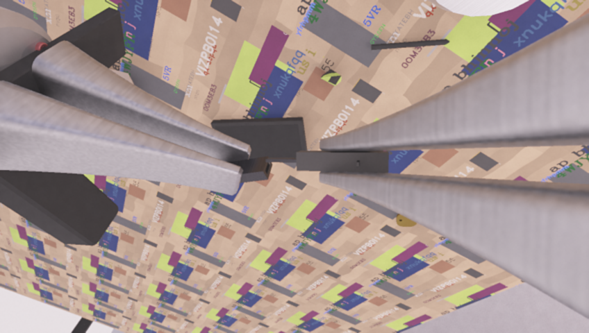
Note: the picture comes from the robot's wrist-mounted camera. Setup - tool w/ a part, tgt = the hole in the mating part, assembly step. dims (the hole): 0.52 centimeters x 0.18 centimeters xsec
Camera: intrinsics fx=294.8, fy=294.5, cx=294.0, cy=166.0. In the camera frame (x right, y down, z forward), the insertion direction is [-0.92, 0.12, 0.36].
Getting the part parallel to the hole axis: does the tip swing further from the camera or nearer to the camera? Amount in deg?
6.4° further
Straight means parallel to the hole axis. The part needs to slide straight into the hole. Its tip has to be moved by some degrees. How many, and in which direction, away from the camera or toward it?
6.4 degrees, away from the camera.
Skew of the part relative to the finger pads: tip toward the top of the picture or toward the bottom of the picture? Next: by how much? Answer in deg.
0.0°
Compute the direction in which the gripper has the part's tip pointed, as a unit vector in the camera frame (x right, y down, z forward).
[-0.97, -0.02, 0.25]
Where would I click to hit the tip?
[267, 159]
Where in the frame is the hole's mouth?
[268, 167]
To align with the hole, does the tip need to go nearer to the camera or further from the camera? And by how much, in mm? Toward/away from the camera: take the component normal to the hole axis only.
6 mm further
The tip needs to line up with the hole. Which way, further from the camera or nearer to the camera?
Further
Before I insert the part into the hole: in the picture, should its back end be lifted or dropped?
Lifted
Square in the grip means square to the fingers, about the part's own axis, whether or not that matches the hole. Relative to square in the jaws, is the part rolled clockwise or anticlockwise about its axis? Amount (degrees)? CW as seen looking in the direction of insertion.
Unclear from this view: probably between 0.0° and 37.0° anticlockwise. I'd look again from closer, or from another side.
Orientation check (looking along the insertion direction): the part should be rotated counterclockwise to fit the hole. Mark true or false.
True
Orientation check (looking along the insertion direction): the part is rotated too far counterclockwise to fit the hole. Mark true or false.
False
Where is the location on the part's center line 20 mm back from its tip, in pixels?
[321, 160]
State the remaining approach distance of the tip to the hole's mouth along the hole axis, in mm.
3 mm
